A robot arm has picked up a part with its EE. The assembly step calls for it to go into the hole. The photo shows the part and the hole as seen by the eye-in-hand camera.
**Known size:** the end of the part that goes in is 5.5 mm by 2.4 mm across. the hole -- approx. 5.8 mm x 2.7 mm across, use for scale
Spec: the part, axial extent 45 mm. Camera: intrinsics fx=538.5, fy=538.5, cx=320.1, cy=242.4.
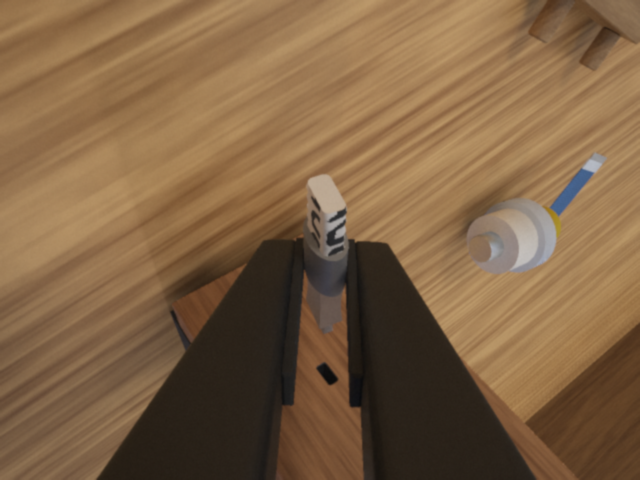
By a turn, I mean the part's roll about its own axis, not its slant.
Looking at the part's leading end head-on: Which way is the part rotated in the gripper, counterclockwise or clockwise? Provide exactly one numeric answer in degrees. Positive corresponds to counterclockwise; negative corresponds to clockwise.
-24

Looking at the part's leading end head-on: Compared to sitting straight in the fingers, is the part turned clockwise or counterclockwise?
clockwise
